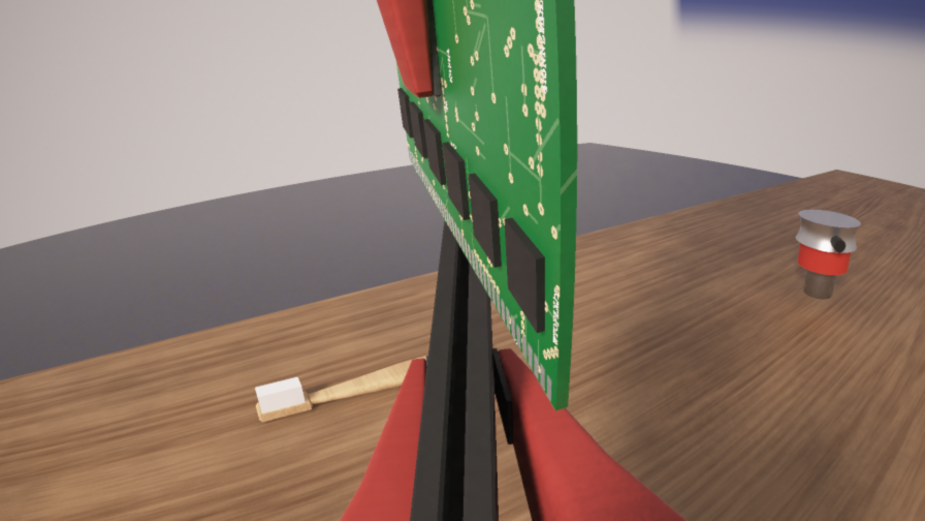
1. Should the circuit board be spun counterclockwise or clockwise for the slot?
Clockwise

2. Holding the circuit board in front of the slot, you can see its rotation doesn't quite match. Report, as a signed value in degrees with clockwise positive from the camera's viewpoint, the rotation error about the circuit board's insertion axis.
-17.3 degrees

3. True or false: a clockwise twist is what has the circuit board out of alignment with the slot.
False

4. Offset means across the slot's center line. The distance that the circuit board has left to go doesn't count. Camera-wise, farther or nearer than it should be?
Farther

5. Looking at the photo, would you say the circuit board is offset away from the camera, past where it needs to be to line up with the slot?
Yes

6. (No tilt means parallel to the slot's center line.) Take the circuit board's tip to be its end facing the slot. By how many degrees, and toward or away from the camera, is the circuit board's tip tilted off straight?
3.5 degrees, away from the camera.

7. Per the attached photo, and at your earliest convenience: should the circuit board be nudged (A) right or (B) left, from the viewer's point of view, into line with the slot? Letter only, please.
B

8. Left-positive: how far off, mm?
-1.1 mm
